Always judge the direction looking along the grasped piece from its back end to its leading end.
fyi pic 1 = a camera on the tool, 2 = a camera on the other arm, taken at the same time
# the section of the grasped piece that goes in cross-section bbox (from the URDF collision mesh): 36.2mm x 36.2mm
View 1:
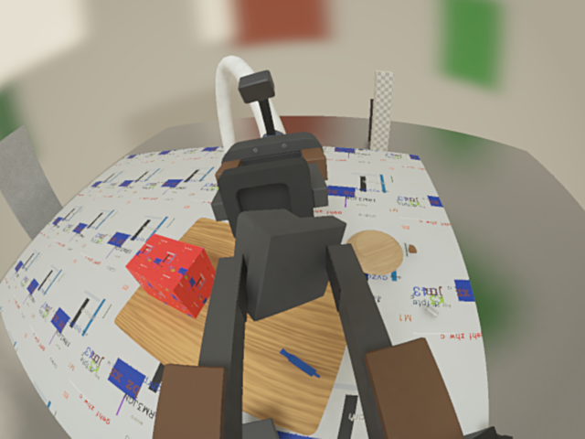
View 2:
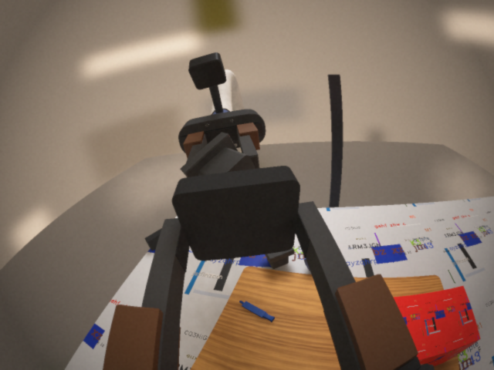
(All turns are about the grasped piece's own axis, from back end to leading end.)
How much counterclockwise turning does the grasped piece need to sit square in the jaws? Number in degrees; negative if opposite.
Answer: +20
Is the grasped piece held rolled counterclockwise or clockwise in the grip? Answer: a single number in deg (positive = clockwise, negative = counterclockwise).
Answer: +20
